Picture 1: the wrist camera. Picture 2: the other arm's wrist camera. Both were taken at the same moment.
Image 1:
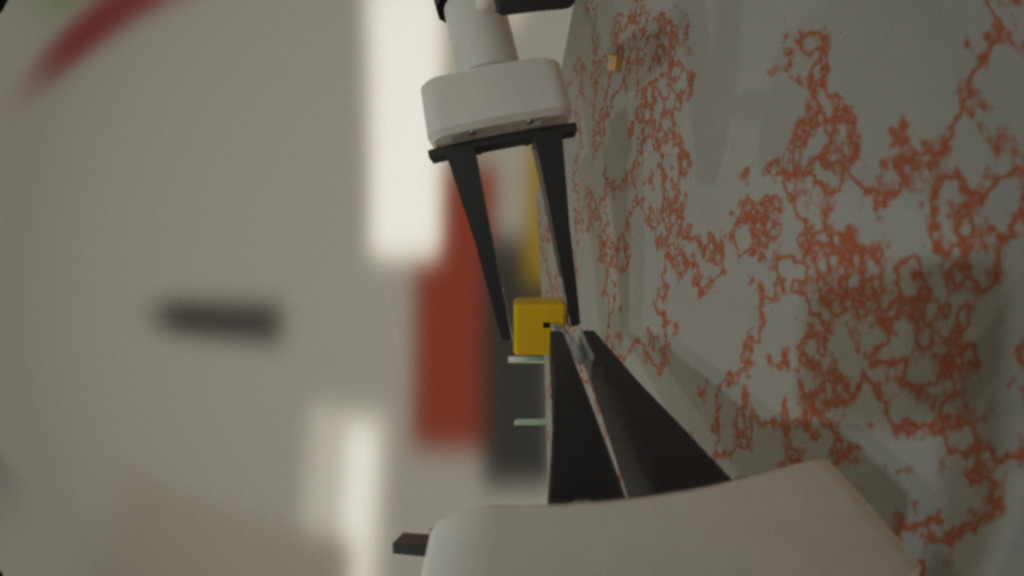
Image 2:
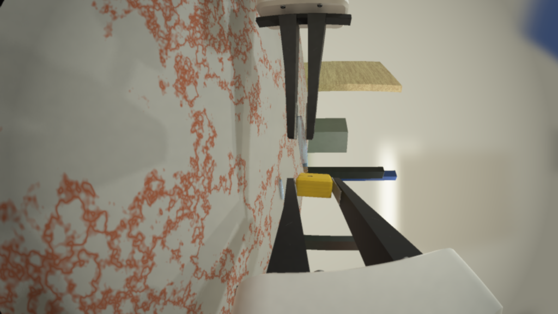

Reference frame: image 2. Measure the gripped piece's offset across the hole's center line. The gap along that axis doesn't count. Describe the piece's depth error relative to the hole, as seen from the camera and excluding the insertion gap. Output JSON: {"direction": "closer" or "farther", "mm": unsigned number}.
{"direction": "closer", "mm": 1.6}
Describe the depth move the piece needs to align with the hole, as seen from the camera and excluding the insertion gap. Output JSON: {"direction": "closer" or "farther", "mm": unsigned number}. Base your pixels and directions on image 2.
{"direction": "farther", "mm": 1.6}
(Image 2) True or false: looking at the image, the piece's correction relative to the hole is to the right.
True
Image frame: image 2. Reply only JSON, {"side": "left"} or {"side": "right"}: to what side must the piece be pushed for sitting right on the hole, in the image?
{"side": "right"}
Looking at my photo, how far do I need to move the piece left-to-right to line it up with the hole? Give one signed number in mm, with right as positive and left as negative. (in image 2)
+4.1 mm
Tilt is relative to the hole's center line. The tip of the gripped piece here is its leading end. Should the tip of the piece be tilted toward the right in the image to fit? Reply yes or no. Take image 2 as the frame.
no
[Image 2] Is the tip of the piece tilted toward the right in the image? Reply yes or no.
yes
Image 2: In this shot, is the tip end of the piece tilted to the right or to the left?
It's tilted to the right.
